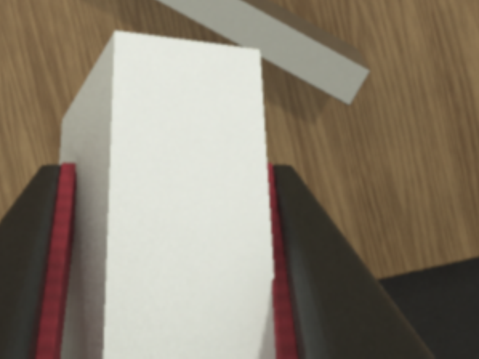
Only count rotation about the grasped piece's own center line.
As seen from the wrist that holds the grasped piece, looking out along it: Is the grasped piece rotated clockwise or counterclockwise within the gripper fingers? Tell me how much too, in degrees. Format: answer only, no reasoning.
17 degrees clockwise
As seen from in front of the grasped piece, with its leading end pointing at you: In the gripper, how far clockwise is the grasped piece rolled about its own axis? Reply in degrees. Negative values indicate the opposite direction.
-17
